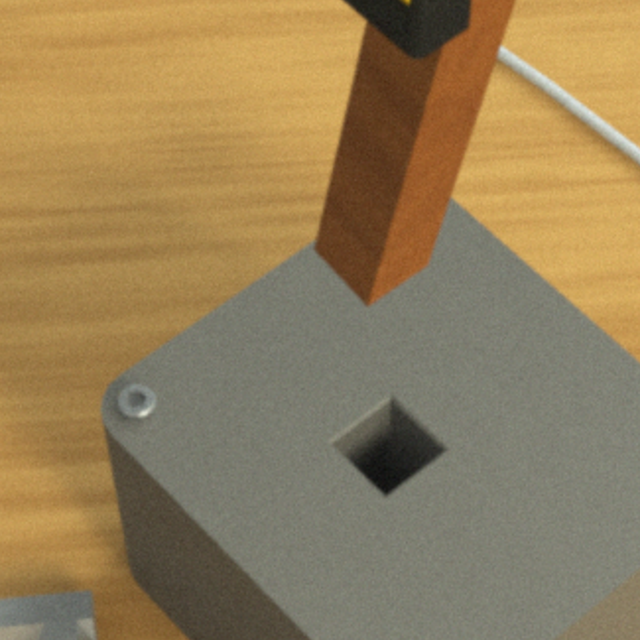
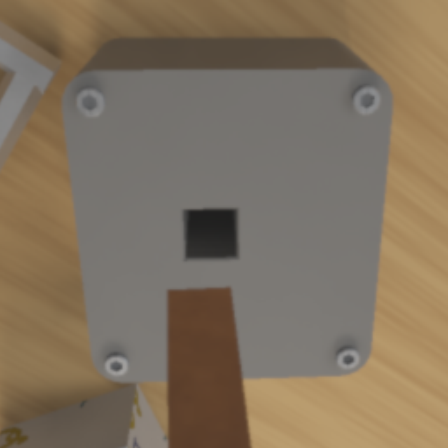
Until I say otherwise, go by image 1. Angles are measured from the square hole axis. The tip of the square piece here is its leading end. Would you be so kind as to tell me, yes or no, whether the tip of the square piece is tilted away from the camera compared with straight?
Yes

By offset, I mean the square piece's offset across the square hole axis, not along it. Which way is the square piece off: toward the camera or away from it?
Away from the camera, 1.0 mm.

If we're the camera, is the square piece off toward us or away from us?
away from us

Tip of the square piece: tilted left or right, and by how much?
Left by 8°

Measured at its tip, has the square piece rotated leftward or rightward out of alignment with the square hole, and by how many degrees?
Leftward, 8°

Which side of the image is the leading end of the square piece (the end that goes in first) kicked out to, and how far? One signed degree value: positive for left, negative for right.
8°

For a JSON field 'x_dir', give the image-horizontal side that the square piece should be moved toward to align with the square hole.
right
